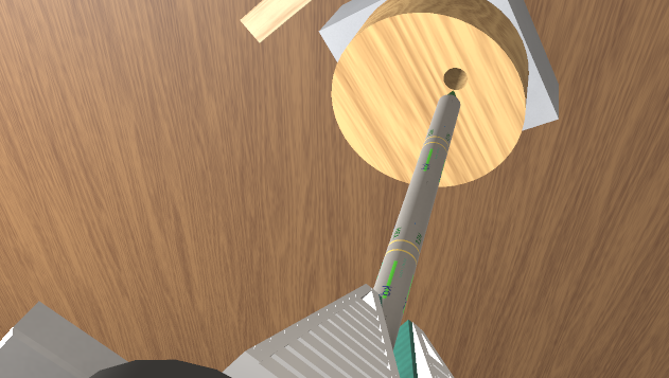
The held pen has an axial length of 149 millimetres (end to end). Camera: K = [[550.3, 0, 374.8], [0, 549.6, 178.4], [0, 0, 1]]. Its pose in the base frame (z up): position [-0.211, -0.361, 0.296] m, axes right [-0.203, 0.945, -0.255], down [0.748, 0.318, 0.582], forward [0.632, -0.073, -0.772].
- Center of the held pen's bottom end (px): (453, 91)
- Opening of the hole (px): (455, 79)
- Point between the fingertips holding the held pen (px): (375, 324)
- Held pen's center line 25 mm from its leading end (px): (444, 121)
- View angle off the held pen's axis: 28°
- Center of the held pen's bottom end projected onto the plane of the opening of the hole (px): (456, 80)
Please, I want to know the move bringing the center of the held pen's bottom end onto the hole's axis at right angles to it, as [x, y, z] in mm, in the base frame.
[-0.3, -0.6, 0.0]
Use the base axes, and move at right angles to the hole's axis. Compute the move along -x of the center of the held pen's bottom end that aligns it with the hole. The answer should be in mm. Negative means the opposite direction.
0.3
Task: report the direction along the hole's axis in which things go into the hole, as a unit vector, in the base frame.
[0.00, 0.00, -1.00]
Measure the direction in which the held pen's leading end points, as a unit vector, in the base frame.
[0.00, 0.00, -1.00]
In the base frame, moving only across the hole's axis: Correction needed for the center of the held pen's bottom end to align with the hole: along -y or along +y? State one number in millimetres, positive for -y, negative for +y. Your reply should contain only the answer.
0.6
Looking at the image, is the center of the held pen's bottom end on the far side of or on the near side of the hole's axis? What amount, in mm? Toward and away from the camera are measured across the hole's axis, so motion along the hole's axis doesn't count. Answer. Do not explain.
0.4 mm to the far side
